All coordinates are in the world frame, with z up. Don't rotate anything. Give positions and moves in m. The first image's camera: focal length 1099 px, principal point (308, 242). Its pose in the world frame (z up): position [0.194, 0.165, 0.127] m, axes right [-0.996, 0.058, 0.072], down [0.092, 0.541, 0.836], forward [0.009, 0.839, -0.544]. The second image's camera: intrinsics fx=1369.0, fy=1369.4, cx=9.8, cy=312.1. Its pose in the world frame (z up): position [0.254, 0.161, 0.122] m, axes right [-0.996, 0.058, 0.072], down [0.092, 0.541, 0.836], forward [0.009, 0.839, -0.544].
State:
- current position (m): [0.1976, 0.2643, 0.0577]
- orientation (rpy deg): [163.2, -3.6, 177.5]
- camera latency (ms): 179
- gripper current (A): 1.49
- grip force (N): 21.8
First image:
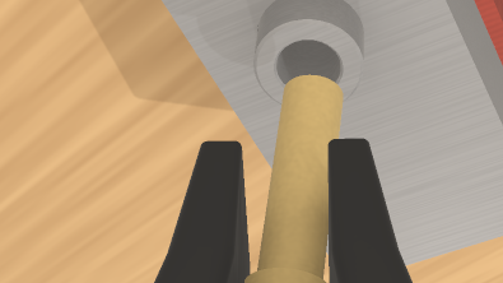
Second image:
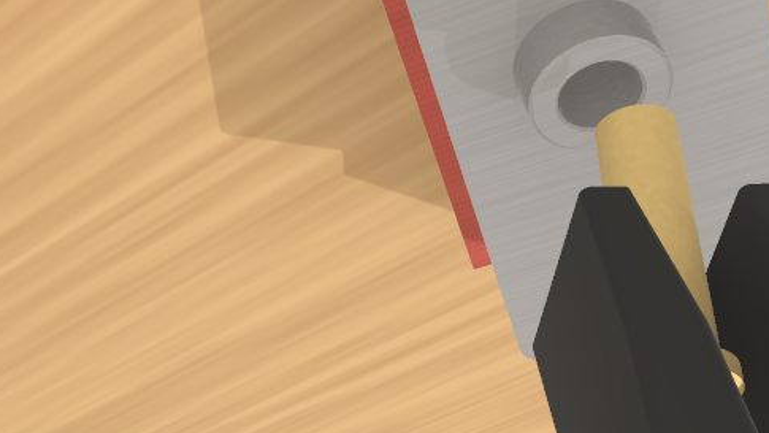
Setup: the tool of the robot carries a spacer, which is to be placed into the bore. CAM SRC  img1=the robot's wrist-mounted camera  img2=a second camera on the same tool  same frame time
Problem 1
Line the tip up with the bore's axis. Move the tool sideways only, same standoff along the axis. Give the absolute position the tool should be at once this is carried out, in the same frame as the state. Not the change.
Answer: [0.1986, 0.2656, 0.0579]
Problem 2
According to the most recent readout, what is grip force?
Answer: 21.8 N
